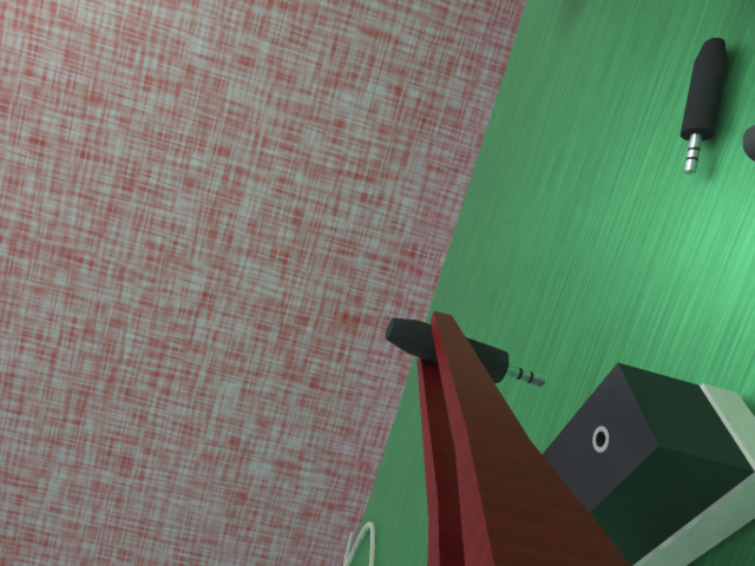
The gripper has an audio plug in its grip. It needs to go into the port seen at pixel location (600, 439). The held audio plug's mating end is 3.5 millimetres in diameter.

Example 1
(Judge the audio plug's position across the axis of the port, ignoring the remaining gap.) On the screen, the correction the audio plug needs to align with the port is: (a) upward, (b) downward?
(b) downward
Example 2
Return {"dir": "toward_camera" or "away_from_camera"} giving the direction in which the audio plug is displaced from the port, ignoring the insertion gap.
{"dir": "away_from_camera"}
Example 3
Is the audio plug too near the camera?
No
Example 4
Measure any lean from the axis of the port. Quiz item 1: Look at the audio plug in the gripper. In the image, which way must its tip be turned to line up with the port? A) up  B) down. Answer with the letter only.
A
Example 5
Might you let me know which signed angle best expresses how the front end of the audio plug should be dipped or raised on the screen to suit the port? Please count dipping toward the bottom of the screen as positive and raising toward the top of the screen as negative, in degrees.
-3.6°
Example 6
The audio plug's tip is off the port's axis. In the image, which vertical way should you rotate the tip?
Up
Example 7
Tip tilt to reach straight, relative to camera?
3.9° toward the camera.
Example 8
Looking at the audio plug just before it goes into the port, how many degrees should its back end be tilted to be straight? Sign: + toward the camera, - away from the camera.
-3.9°
